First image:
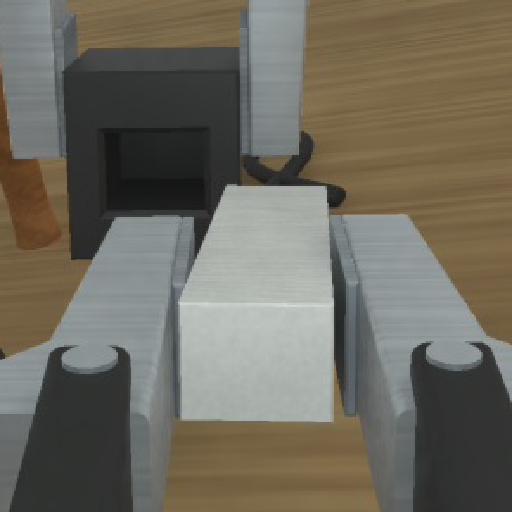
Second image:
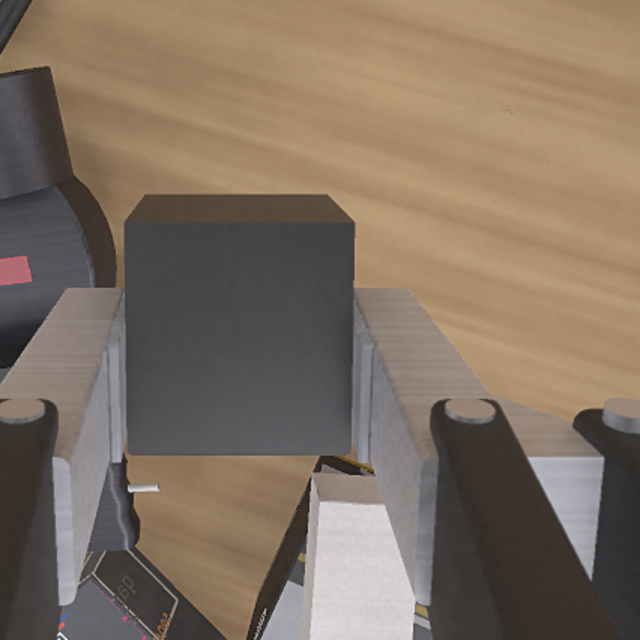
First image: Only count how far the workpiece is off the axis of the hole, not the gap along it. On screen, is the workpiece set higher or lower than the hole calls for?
lower
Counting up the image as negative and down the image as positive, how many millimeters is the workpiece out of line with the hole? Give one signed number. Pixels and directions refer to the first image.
+5 mm
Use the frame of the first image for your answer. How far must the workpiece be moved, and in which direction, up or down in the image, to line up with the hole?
5 mm up
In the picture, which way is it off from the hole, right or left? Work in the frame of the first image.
right
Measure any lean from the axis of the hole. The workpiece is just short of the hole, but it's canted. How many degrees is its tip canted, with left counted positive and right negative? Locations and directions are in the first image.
-4°
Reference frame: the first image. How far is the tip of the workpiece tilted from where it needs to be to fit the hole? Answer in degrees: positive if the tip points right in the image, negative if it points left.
+4°
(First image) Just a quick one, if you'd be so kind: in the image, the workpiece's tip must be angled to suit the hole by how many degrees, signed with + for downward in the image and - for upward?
-3°
